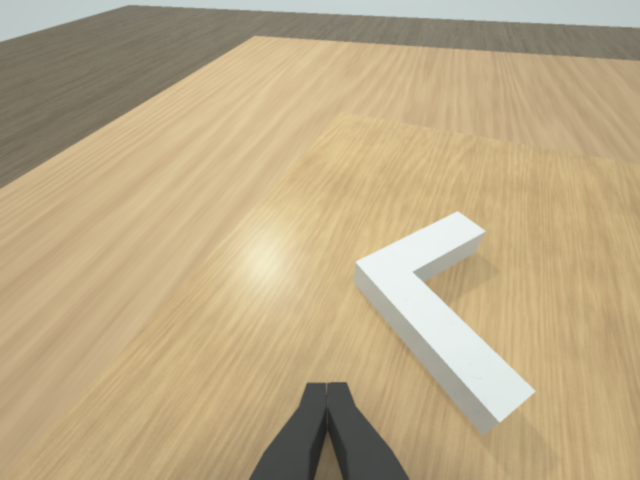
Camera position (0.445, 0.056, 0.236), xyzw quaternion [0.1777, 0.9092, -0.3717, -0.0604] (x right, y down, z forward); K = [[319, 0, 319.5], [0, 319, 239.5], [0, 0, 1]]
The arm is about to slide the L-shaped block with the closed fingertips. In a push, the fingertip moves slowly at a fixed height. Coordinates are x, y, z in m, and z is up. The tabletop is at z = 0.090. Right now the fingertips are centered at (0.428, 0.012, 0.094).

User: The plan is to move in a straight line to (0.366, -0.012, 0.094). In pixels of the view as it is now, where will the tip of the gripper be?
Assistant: (419, 300)

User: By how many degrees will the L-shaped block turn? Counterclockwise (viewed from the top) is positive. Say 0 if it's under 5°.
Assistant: 0

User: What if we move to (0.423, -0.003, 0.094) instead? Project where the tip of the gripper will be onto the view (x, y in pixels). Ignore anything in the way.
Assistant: (323, 356)
